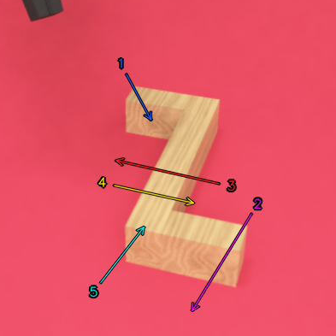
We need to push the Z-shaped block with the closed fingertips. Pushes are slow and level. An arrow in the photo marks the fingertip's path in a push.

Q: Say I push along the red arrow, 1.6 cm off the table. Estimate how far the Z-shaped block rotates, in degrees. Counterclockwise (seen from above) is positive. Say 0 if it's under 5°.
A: -34
